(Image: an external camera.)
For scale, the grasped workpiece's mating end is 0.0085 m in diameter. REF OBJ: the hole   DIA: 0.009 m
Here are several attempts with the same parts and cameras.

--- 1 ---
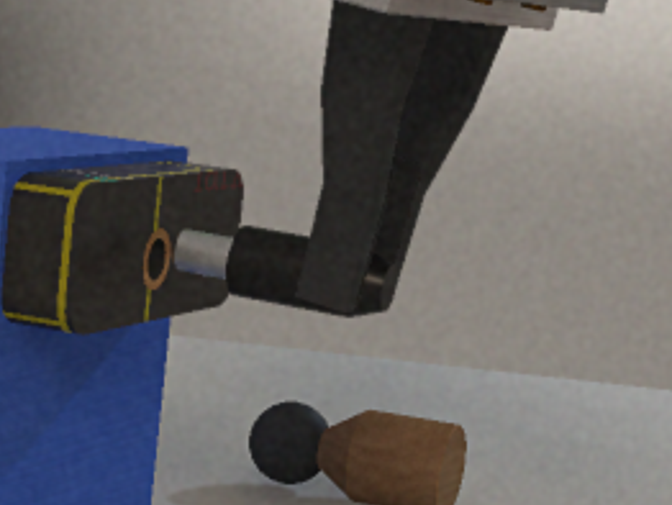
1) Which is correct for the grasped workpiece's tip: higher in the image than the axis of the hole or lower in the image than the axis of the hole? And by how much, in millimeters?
2.8 mm higher

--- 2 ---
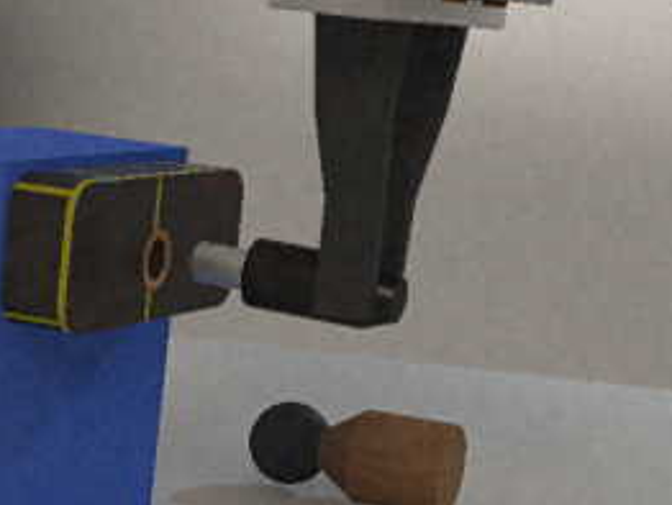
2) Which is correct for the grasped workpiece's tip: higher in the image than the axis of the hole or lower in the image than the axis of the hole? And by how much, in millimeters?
1.0 mm higher

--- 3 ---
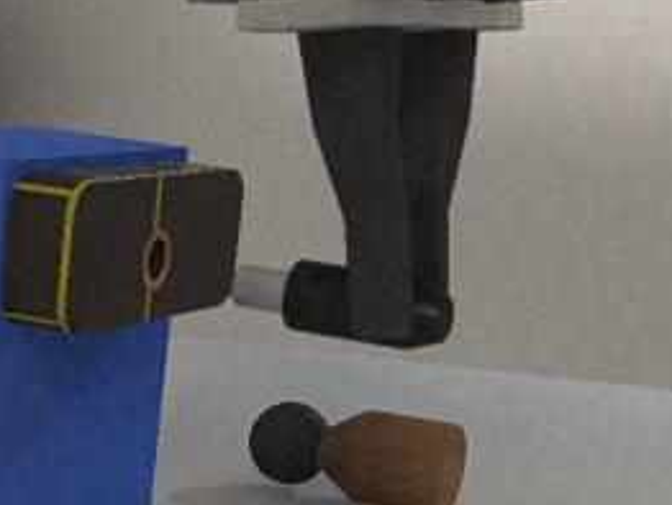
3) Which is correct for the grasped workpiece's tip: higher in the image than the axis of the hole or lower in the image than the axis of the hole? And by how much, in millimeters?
2.5 mm lower

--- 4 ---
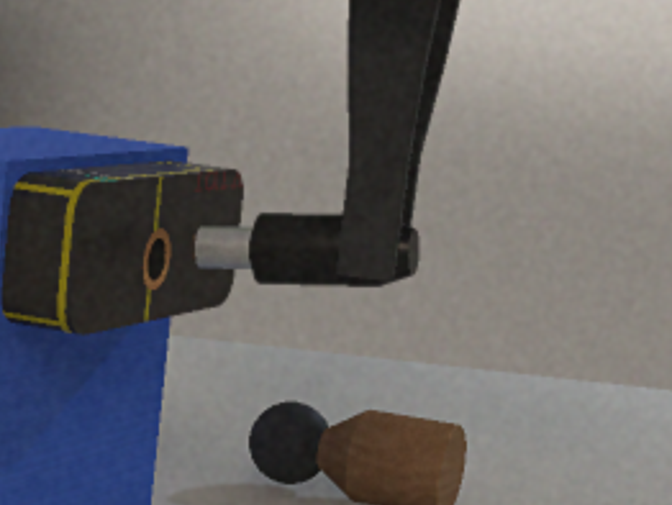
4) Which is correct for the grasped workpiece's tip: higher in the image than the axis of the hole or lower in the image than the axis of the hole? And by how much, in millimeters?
3.7 mm higher

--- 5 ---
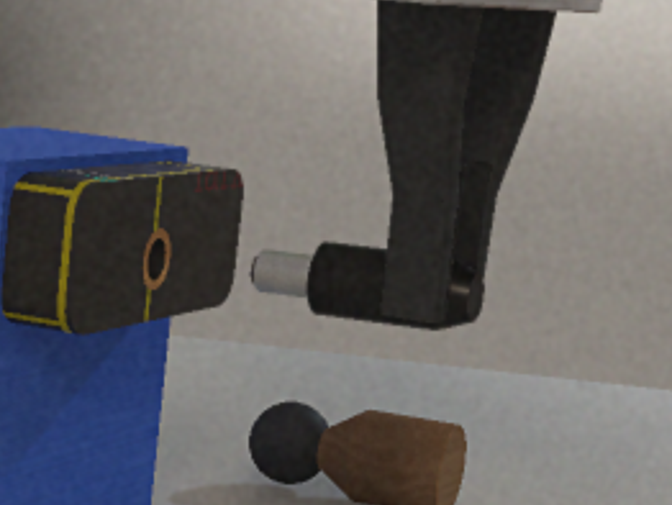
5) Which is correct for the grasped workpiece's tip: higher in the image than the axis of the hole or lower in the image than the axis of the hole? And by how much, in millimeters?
1.0 mm higher

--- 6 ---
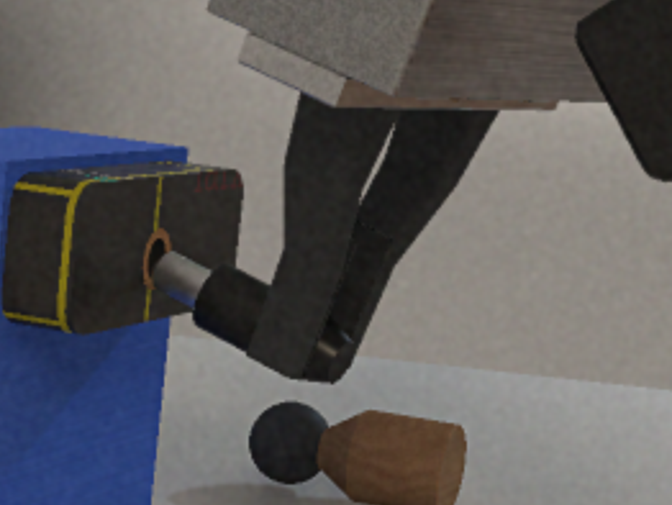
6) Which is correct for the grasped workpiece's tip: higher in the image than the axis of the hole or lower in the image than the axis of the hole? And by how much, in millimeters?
1.6 mm lower
